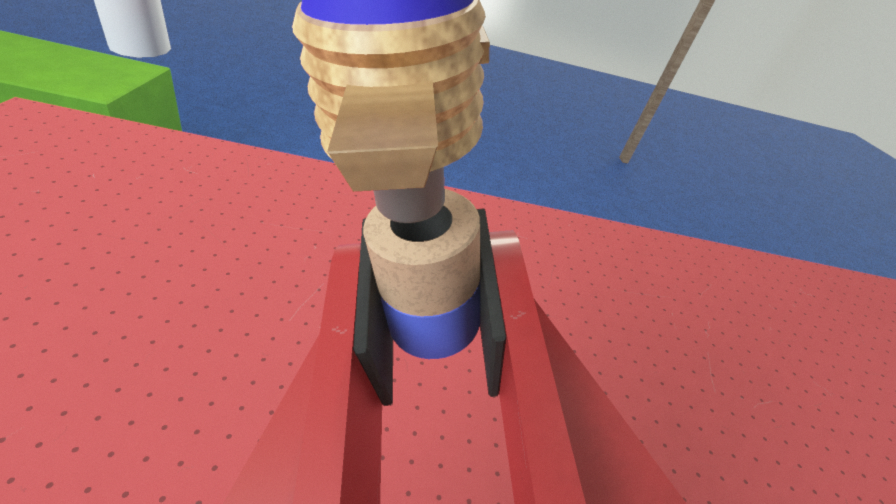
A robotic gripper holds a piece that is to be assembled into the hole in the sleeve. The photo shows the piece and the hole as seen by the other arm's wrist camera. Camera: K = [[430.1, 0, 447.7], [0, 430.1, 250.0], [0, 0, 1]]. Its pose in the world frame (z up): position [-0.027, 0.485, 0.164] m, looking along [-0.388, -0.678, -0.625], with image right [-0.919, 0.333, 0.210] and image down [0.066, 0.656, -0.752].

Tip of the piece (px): (410, 202)
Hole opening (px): (421, 220)
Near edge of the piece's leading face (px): (413, 222)
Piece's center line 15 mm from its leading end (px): (398, 84)
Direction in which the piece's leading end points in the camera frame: [0.03, 0.74, 0.68]
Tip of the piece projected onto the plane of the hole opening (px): (416, 238)
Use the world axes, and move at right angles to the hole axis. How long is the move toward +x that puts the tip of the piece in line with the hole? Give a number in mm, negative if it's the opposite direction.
-2
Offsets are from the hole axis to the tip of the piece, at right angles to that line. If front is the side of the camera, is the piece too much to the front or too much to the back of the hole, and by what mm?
Too much to the front, 4 mm.
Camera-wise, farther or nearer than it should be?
Nearer
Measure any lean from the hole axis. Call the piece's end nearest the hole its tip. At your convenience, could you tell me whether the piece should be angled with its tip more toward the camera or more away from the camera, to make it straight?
Away
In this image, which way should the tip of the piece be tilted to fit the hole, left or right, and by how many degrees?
Right, 2 degrees
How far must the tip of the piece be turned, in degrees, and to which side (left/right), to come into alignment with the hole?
2 degrees, right
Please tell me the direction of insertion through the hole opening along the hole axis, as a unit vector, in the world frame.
[-0.28, 0.01, -0.96]
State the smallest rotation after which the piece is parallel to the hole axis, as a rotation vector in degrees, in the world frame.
[-2, 2, 0]
